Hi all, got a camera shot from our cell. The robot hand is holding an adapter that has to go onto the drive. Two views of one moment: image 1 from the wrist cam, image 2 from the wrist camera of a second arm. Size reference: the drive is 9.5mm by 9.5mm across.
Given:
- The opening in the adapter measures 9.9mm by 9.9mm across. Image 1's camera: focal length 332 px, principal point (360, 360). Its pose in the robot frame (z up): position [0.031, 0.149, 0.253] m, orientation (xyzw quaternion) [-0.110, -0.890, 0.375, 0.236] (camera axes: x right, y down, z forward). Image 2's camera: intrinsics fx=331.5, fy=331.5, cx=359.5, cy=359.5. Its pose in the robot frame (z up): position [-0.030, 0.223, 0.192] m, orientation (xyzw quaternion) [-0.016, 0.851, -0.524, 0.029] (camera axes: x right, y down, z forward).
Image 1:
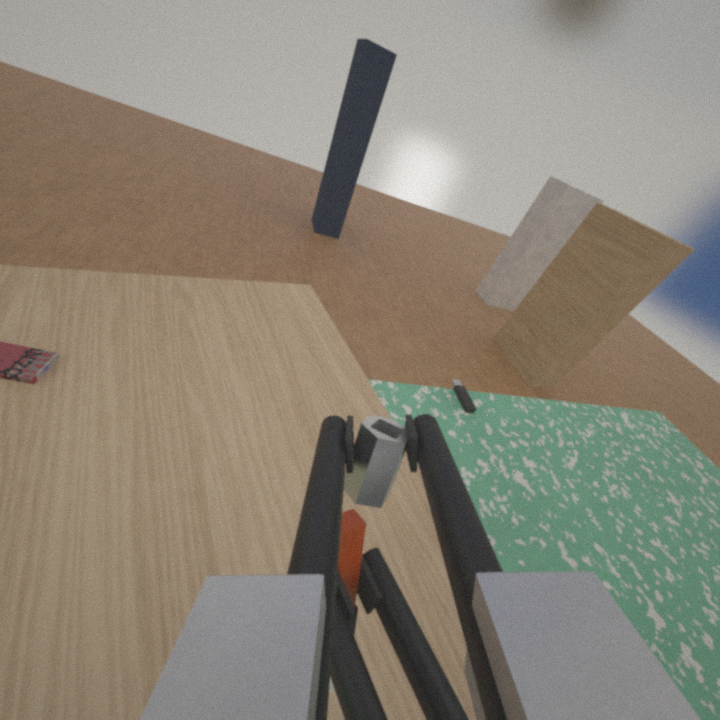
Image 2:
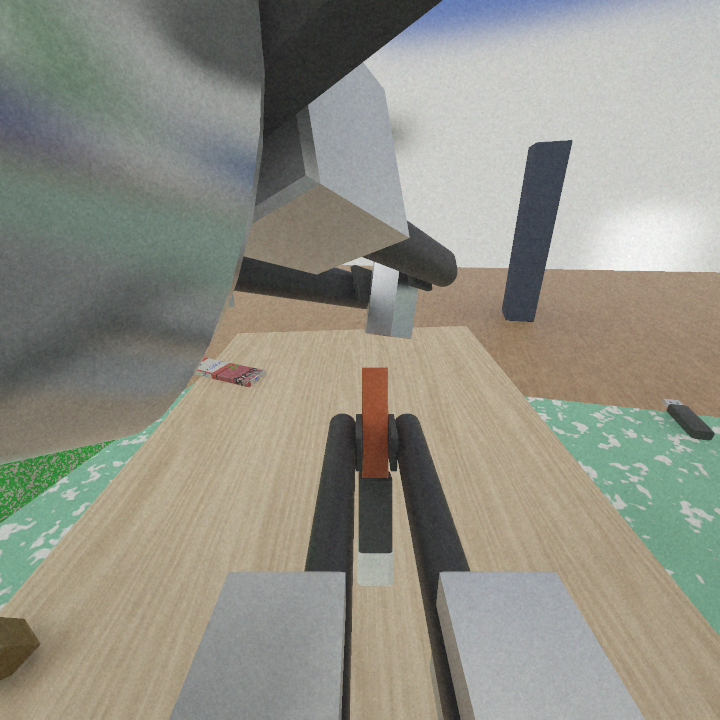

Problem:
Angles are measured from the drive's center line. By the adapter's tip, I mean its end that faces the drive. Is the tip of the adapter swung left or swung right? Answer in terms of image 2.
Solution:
It's swung left.
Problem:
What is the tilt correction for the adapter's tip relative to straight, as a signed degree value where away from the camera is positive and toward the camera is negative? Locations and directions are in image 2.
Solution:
-7°
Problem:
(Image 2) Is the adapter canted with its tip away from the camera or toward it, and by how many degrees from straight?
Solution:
Tip away from the camera, 7°
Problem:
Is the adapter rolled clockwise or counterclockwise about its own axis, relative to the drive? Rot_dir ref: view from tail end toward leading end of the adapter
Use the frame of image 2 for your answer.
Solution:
Counterclockwise
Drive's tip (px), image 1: (349, 519)
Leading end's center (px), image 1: (365, 490)
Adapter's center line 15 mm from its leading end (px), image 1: (377, 456)
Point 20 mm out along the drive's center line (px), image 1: (355, 472)
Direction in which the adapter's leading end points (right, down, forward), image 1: [-0.28, 0.92, 0.26]
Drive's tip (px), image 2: (374, 367)
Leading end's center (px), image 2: (386, 336)
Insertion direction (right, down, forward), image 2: [0.00, 1.00, -0.04]
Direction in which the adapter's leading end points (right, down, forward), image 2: [-0.12, 0.99, 0.09]
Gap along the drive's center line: 11.9 mm
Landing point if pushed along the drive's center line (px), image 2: (387, 367)
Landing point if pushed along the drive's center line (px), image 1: (361, 517)
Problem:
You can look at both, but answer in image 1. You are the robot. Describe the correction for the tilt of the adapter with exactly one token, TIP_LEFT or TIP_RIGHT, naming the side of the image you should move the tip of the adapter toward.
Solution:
TIP_RIGHT
